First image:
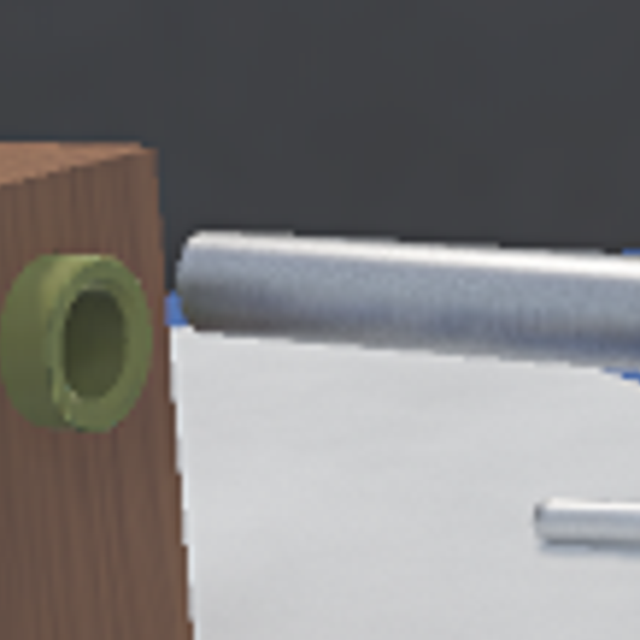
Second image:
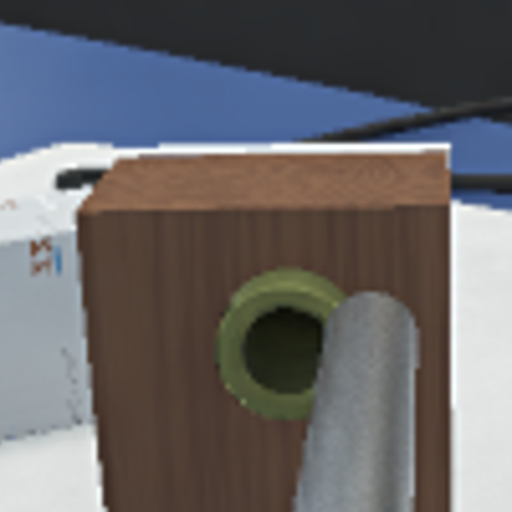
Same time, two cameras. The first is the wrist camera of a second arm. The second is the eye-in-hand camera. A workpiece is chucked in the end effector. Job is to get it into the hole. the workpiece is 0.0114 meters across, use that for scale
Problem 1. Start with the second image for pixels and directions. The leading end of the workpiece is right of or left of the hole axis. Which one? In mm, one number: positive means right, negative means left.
10
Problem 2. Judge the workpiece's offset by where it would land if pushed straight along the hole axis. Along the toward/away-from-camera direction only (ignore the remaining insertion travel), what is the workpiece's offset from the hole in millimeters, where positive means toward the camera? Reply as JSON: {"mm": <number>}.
{"mm": 7}
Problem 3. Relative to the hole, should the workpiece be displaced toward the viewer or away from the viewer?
Away from the viewer
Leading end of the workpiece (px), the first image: (206, 282)
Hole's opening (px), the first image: (102, 345)
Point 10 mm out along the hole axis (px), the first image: (178, 352)
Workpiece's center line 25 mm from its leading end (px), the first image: (402, 297)
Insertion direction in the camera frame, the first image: [-0.87, -0.12, 0.47]
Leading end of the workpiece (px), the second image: (371, 335)
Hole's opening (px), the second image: (286, 354)
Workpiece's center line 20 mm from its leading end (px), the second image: (364, 398)
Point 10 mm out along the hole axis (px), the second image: (279, 384)
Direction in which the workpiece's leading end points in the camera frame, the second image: [-0.02, -0.38, 0.93]
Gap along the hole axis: 6 mm
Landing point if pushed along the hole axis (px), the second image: (372, 317)
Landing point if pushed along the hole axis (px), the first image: (159, 279)
